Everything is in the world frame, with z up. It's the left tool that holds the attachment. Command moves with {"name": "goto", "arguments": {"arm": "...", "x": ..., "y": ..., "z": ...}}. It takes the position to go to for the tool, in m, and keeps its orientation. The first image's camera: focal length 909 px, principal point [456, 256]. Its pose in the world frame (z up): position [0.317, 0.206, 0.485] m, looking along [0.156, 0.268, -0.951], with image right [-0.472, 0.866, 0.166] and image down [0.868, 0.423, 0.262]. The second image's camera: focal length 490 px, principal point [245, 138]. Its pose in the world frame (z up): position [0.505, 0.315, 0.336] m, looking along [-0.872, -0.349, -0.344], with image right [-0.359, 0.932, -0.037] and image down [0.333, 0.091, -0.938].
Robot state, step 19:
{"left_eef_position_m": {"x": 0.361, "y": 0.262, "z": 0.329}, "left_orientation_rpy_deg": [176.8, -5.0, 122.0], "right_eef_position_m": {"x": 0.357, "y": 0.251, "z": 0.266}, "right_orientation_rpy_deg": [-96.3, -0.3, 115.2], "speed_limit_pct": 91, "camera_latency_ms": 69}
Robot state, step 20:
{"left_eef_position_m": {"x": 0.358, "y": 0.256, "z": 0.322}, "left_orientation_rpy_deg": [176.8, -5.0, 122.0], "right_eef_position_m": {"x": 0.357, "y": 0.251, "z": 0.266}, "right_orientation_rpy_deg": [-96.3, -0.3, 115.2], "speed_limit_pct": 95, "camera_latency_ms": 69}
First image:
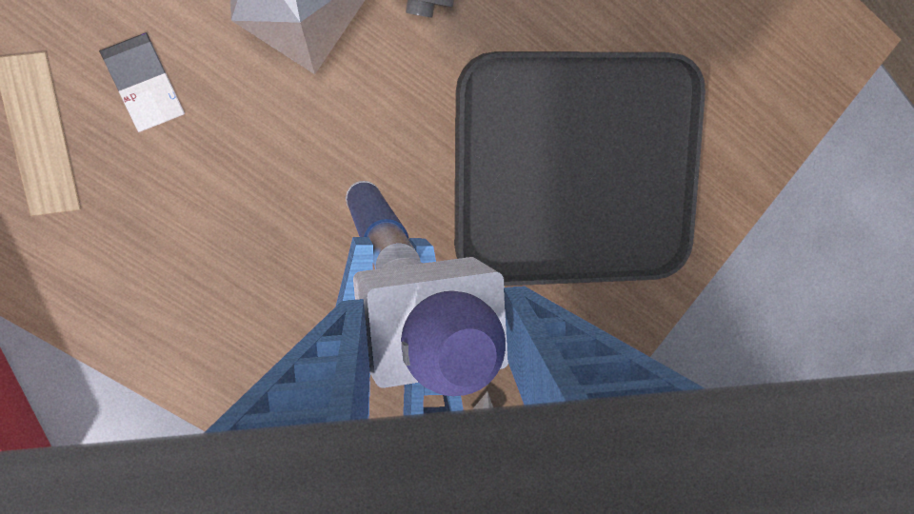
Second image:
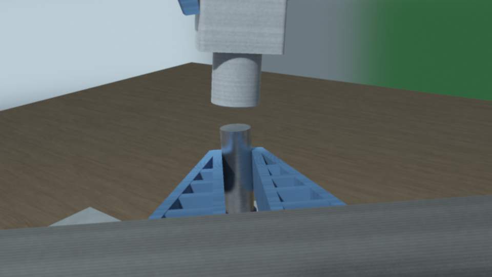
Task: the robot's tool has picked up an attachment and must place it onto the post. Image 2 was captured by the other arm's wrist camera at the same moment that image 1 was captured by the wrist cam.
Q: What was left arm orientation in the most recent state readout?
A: [176.8, -5.0, 122.0]

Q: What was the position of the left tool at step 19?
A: {"x": 0.361, "y": 0.262, "z": 0.329}

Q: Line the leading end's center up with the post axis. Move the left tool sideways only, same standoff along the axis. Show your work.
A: Now at {"x": 0.358, "y": 0.256, "z": 0.322}
Move by {"x": -0.004, "y": -0.002, "z": 0.000}
x: 0.358 - 0.004 = 0.354
y: 0.256 - 0.002 = 0.254
z: 0.322 + 0.000 = 0.322
Answer: {"name": "goto", "arguments": {"arm": "left", "x": 0.354, "y": 0.254, "z": 0.322}}
